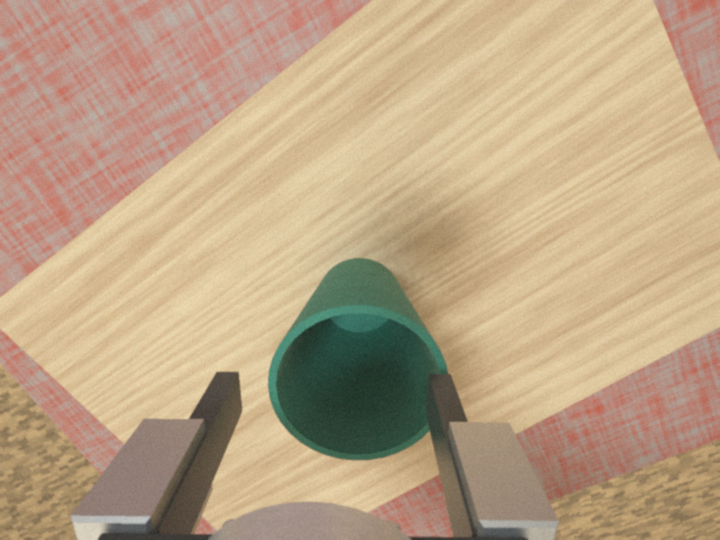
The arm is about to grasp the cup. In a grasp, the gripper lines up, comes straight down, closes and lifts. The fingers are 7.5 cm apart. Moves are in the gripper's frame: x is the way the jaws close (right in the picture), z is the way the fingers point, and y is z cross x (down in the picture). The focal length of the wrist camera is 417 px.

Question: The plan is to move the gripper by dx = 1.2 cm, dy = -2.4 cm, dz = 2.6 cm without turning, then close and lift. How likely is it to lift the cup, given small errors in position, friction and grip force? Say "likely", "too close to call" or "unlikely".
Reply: too close to call
